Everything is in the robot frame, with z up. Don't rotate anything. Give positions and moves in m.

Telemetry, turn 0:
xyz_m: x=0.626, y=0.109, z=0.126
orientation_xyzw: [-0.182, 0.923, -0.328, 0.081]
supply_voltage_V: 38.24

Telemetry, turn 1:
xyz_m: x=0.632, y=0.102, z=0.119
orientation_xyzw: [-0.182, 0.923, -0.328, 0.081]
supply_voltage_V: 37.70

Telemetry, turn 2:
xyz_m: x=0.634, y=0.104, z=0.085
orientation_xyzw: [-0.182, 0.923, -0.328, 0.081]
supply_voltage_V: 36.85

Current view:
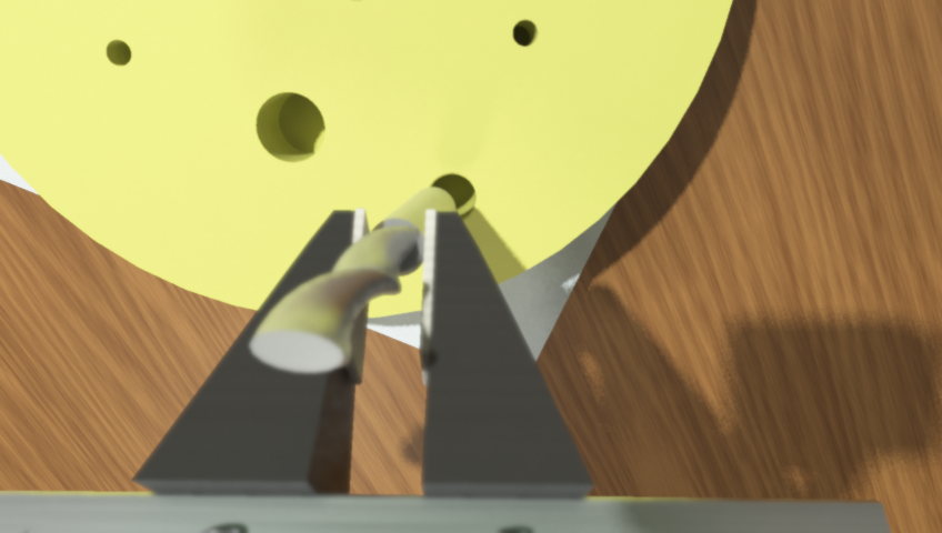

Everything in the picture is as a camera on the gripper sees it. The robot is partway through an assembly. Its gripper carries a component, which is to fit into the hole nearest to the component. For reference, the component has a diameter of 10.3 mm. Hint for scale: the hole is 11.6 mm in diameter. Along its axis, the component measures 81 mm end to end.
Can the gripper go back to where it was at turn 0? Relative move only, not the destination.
x=-0.008, y=0.005, z=0.041
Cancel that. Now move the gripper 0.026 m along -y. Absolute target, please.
x=0.634, y=0.078, z=0.085
